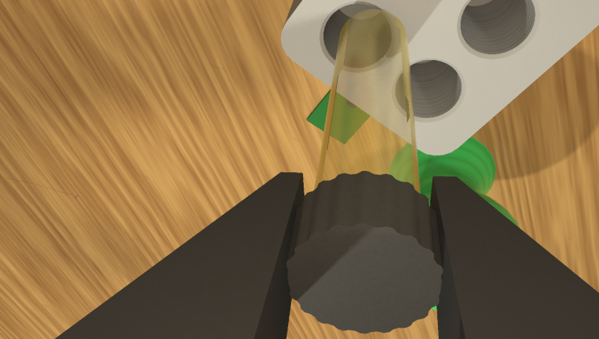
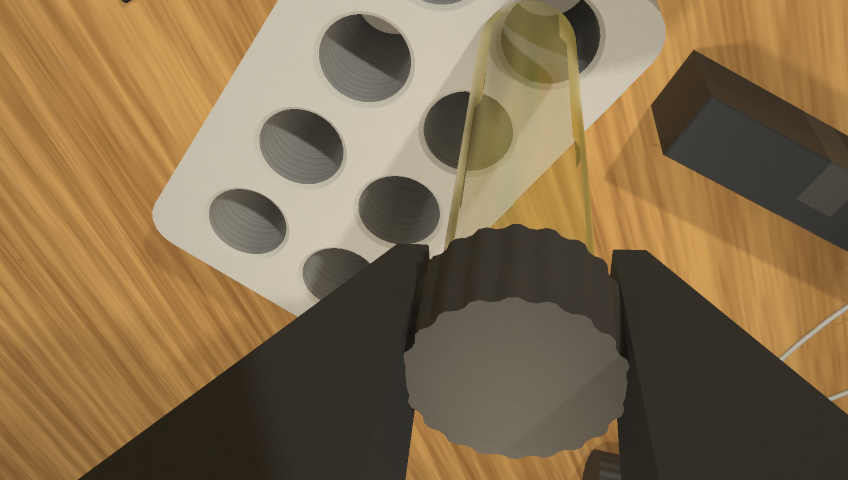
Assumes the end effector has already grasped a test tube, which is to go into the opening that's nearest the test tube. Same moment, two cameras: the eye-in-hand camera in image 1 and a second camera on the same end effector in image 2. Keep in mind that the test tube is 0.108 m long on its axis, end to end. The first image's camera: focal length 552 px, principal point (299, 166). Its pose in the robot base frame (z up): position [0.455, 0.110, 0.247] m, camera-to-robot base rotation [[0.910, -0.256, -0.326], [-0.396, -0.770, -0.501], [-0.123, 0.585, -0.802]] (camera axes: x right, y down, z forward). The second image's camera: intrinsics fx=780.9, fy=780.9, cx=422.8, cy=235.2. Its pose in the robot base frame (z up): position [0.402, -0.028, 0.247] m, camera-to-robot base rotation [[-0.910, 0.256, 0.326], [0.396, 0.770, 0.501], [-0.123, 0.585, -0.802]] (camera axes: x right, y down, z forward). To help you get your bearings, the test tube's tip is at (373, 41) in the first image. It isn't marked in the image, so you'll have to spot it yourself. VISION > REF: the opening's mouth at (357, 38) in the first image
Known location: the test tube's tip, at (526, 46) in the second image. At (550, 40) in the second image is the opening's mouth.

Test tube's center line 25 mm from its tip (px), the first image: (371, 74)
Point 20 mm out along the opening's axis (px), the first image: (354, 63)
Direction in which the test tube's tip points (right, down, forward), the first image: [0.12, -0.58, 0.80]
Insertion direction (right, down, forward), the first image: [0.12, -0.58, 0.80]
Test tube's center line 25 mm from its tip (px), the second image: (525, 93)
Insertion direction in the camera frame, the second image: [0.12, -0.58, 0.80]
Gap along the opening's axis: 3.1 mm
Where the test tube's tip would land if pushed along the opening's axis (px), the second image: (527, 41)
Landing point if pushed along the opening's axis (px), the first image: (373, 37)
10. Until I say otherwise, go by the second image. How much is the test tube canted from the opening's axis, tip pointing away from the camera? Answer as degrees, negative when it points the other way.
0
